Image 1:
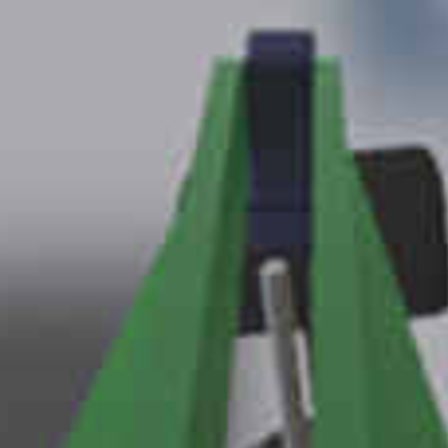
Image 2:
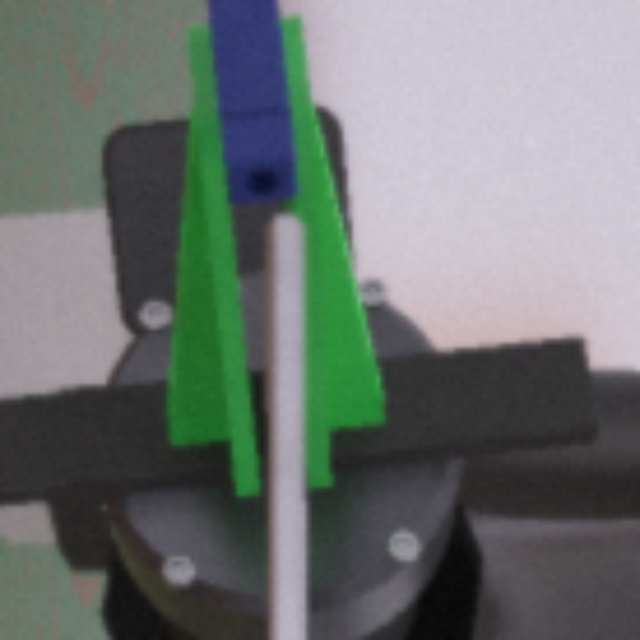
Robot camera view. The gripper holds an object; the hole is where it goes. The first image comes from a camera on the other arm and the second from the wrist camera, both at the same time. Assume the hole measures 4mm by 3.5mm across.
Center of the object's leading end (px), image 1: (274, 267)
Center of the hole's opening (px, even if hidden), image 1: (283, 231)
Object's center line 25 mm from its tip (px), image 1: (295, 432)
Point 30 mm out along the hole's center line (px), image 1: (287, 430)
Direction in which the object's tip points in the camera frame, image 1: [-0.10, -0.90, -0.43]
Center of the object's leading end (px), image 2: (285, 223)
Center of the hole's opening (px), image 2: (262, 182)
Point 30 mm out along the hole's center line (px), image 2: (291, 450)
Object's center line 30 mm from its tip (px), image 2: (286, 531)
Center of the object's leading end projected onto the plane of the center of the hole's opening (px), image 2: (273, 120)
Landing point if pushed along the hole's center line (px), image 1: (272, 188)
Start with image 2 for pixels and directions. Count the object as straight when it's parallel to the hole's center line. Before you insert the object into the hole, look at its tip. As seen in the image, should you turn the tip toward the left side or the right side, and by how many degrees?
The left side, 6 degrees
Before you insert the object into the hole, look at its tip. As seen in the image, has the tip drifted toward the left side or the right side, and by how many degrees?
The right side, 6 degrees
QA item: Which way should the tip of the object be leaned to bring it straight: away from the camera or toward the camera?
The tip should be leaned 5° away from the camera.
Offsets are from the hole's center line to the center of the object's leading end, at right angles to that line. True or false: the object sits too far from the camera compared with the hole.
False
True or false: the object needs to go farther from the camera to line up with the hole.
True
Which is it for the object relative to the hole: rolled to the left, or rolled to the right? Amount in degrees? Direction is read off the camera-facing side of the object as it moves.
Unclear from this view: probably between 20 degrees left and 28 degrees right. A closer look or another angle would help.
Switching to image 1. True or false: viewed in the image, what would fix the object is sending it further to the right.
True
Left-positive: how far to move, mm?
-1 mm
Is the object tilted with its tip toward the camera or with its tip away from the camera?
It's tilted 6° with its tip away from the camera.
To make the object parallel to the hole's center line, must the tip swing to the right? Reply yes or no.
Yes
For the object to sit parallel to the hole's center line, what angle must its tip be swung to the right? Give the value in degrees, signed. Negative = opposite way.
5
